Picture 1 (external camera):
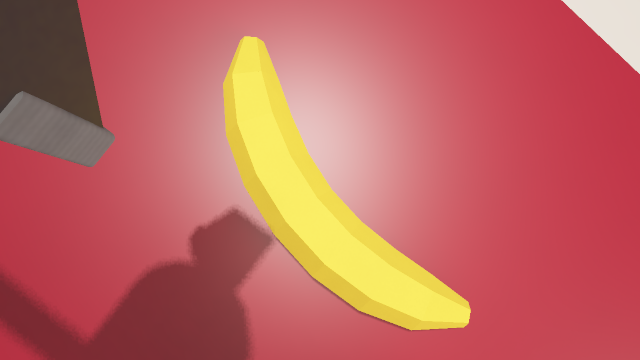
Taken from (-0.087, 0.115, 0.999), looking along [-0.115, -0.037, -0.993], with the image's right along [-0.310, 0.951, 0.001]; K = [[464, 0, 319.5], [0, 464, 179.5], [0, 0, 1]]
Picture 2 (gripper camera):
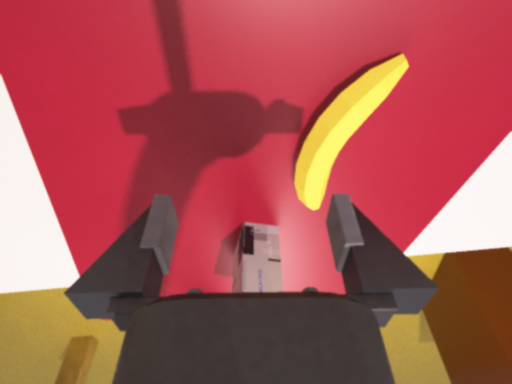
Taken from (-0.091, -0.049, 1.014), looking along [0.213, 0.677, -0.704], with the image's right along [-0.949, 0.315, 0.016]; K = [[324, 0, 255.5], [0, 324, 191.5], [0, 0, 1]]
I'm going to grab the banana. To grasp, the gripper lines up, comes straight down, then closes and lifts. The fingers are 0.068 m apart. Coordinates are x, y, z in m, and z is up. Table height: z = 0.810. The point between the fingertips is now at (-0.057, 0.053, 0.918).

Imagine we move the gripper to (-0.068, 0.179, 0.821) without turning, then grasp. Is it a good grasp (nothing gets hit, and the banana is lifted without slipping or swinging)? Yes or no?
No
